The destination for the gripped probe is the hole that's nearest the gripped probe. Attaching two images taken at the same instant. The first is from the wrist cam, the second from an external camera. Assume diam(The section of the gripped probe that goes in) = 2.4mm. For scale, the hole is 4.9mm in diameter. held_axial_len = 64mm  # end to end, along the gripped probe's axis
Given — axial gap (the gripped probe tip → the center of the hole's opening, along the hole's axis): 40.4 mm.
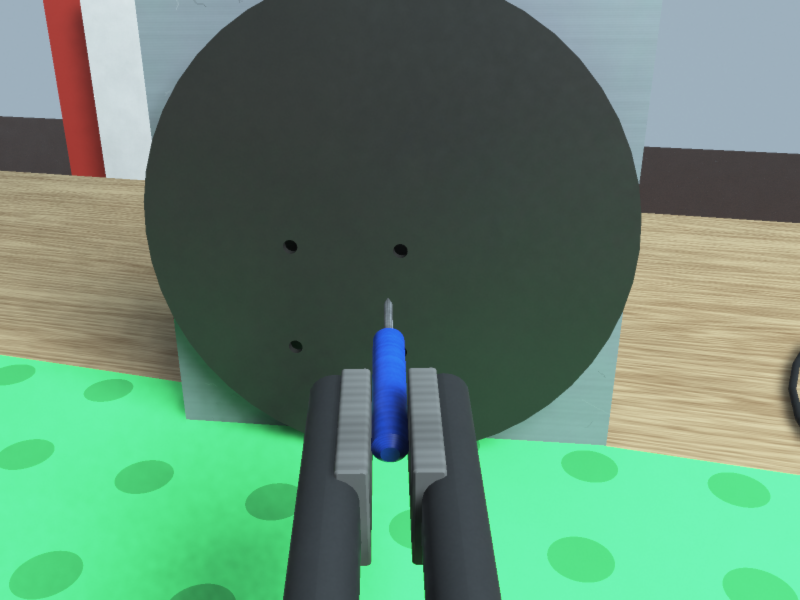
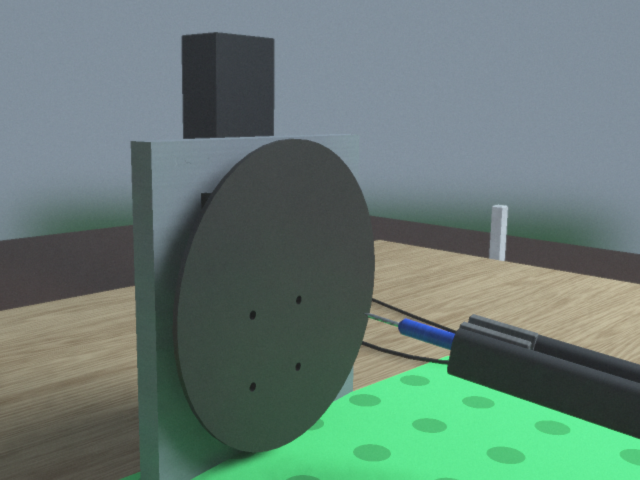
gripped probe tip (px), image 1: (387, 298)
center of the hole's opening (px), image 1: (400, 251)
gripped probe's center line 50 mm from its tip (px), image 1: (389, 411)
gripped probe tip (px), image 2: (363, 313)
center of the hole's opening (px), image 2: (298, 300)
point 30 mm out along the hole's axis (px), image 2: (345, 309)
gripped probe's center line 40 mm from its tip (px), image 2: (438, 337)
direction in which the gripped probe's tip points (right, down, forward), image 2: [-0.87, -0.24, 0.43]
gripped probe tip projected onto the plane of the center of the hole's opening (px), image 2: (299, 300)
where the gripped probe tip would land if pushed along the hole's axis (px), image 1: (403, 252)
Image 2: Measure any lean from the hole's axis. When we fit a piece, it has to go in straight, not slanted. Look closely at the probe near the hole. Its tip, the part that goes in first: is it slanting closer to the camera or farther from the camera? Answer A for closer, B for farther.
A
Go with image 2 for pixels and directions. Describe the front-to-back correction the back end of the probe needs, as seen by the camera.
Leaning toward the camera
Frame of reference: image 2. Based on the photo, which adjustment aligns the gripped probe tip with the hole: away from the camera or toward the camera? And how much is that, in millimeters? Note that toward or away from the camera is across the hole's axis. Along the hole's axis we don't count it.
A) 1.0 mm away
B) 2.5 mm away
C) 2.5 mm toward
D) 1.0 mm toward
D
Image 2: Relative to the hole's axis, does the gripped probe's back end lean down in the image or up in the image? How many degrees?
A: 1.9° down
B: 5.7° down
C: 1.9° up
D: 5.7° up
B
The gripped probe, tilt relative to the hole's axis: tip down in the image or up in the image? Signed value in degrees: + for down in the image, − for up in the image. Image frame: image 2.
-5.7
